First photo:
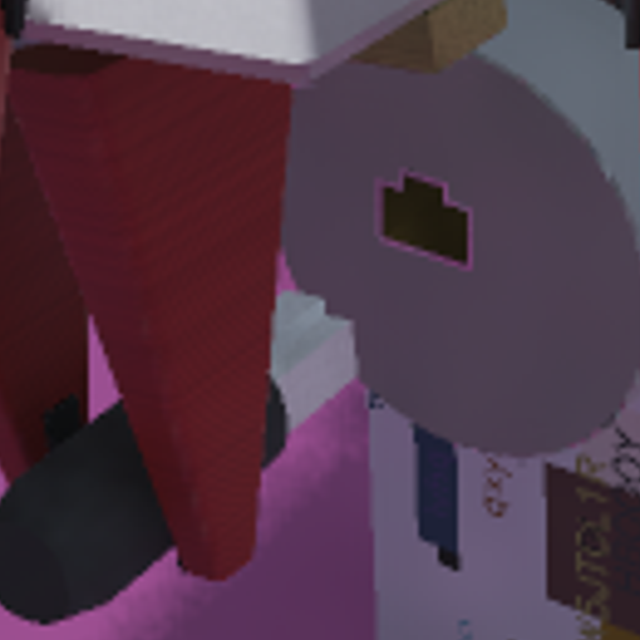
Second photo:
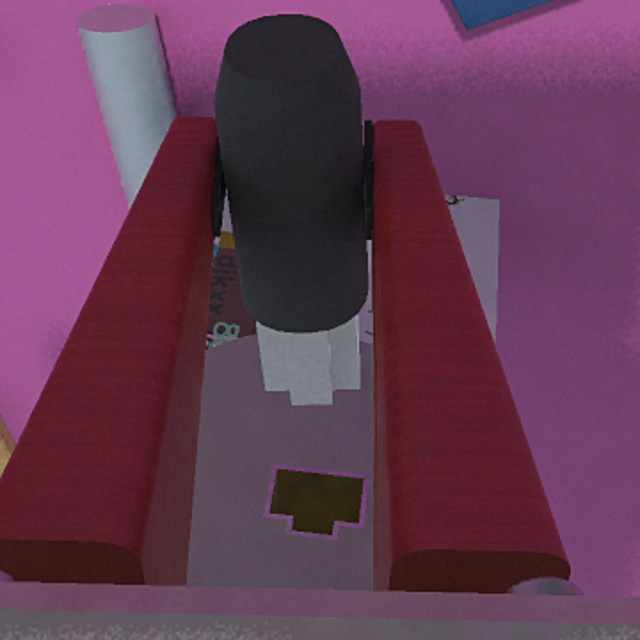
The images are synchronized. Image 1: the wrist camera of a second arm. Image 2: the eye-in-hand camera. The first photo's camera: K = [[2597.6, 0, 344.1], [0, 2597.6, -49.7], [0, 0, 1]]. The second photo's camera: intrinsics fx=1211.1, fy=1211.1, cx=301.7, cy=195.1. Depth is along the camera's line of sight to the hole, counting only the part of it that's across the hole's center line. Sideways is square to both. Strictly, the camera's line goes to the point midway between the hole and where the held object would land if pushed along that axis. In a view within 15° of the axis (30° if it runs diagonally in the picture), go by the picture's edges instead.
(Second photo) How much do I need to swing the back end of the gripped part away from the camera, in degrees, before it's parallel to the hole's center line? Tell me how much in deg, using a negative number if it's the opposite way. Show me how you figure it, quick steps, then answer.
Tip at [313, 370]
30 mm back along its center line: [296, 196]
If it were straight, that would be at [313, 194]
The difference has a component of 0.8 px closer to the camera
At about 6.34 px/mm, that's 0.8 / 6.34 = 0.1 mm
Its back end leans asin(0.1 / 30) = 0° that way
Final answer: 0

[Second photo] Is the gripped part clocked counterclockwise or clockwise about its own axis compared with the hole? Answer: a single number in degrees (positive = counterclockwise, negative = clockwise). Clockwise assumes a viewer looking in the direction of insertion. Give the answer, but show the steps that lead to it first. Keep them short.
Across its tip, its midline runs from [267, 371] to [359, 369]
Matched to the hole, that would run from [267, 367] to [359, 373]
So it's rolled about 6° counterclockwise
Final answer: 6

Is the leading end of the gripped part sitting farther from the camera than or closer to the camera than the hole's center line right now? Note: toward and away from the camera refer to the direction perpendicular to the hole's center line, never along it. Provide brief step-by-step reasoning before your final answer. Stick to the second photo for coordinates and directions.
The second photo: tip at [313, 370], hole at [317, 495]
The first photo: tip at [311, 337], hole at [424, 224]
Let g be the gap along the axis, d the offset away from the second photo's camera, and s the offset to the right in the second photo
s ≈ -0.6 mm
In the second photo it looks 15.2 mm out along the axis: 0.54 g + 0.84 d = 15.2
In the first photo it looks 2.9 mm across the axis (down is positive): 0.8 d - 0.6 s = 2.9
Solving: g = 23.2 mm, d = 3.2 mm
Final answer: farther
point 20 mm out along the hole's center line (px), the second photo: [317, 406]
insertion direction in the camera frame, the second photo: [0.00, 0.73, 0.68]
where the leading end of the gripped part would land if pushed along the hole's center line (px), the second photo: [312, 476]
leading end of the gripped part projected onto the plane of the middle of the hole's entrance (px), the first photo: [431, 249]
